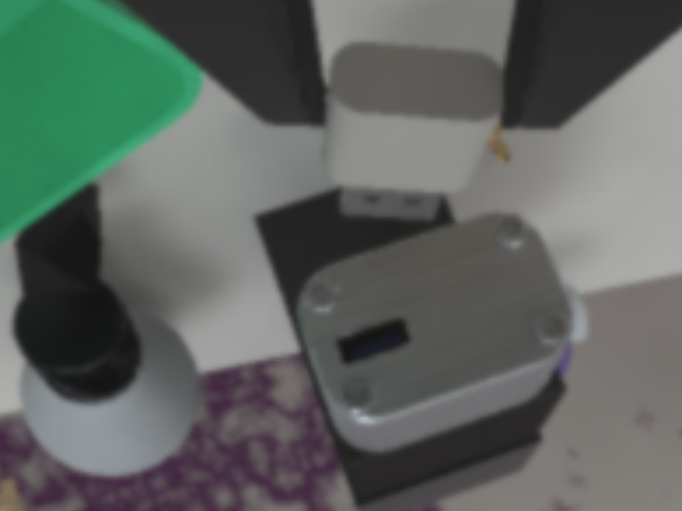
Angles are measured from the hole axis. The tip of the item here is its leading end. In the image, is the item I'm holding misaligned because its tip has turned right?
No
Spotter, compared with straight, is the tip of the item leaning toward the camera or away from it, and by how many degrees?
Away from the camera, 3°
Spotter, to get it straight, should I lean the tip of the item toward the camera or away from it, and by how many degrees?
Toward the camera, 3°
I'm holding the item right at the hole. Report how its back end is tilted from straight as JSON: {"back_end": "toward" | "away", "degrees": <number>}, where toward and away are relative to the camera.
{"back_end": "toward", "degrees": 3}
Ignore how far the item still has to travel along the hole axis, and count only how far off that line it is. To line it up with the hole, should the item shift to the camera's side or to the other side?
the camera's side
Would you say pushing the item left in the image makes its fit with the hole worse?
No
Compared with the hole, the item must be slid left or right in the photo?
Left
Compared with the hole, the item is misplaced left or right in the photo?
Right
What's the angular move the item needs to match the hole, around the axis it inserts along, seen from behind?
21 degrees counterclockwise
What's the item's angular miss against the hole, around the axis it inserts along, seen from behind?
21 degrees clockwise
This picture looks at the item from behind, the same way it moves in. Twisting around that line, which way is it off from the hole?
Clockwise.
